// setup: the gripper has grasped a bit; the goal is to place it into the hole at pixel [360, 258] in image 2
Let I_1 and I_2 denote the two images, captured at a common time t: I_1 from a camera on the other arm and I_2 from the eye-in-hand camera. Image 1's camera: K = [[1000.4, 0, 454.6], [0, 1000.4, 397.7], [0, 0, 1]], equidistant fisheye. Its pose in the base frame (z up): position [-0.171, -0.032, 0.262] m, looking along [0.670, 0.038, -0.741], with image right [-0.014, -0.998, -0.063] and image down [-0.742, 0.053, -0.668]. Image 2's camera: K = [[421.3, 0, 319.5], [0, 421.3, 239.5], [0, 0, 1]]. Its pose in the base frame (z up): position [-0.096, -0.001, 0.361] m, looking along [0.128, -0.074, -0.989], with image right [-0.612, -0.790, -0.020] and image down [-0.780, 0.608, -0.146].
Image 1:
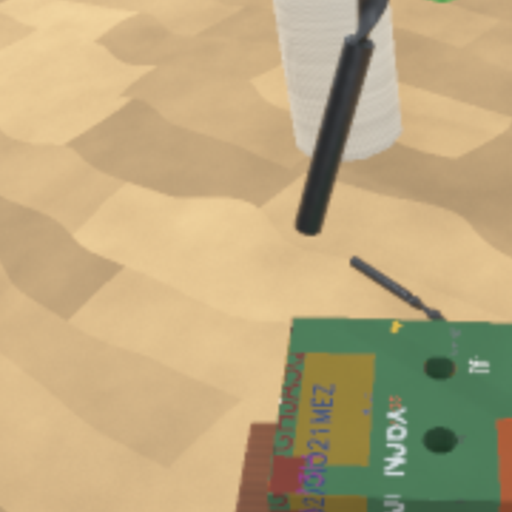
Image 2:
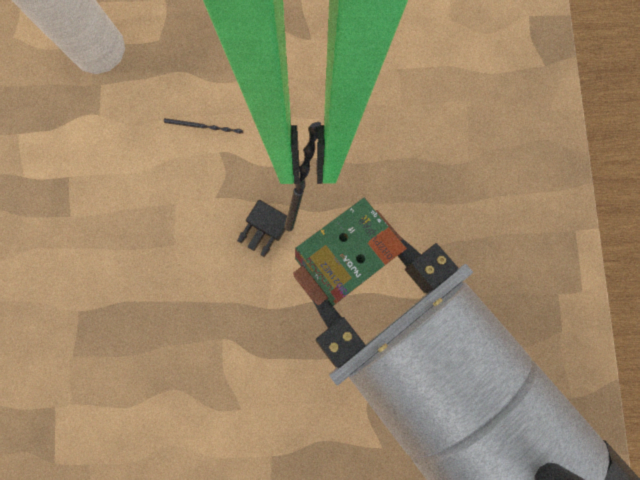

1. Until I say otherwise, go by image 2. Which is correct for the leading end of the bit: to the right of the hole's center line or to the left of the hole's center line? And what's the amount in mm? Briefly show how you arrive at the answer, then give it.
Leading end at (289, 227), hole at (360, 258)
Gap along the axis ≈ 10.0 mm
Pushed straight in, it lands at (289, 233)
Its miss has a component of 71.4 px to the left
Scale that way ≈ 2.12 px/mm
Offset = 71.4 / 2.12 = 33.7 mm
Final answer: 33.7 mm left
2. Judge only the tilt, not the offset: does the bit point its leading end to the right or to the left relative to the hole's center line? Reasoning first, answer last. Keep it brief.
Leading end at (289, 227)
50 mm back along its center line: (307, 157)
If it were straight, that would be at (288, 189)
The difference has a component of 18.5 px to the right
At about 2.97 px/mm, that's 18.5 / 2.97 = 6.2 mm
Its rear end leans asin(6.2 / 50) = 7° that way, so its leading end points to the left
Final answer: Left
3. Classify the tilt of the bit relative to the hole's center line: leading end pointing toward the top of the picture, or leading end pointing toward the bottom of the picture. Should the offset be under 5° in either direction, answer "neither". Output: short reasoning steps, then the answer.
Leading end at (289, 227)
50 mm back along its center line: (307, 157)
If it were straight, that would be at (288, 189)
The difference has a component of 34.5 px toward the top of the picture
At about 2.78 px/mm, that's 34.5 / 2.78 = 12.4 mm
Its rear end leans asin(12.4 / 50) = 14° that way, so its leading end points toward the bottom of the picture
Final answer: Down
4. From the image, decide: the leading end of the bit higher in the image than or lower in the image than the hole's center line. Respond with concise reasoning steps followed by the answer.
Leading end at (289, 227), hole at (360, 258)
Gap along the axis ≈ 10.0 mm
Pushed straight in, it lands at (289, 233)
Its miss has a component of 24.5 px toward the top of the picture
Scale that way ≈ 2.08 px/mm
Offset = 24.5 / 2.08 = 11.8 mm
Final answer: Higher
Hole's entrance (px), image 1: (440, 440)
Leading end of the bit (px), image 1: (307, 230)
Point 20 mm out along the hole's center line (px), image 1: (447, 325)
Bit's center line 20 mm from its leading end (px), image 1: (341, 105)
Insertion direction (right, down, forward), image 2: [-0.07, 0.23, 0.97]
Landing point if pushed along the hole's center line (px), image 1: (309, 283)
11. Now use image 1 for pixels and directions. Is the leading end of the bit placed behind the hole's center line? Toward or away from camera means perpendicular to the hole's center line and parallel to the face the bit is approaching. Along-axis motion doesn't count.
Yes
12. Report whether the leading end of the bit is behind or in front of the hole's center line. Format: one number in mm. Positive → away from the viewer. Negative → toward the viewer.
30.9
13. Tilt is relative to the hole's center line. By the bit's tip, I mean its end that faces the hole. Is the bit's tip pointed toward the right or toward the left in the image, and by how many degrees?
Toward the left, 15°
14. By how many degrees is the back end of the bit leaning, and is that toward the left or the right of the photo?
15°, toward the right.
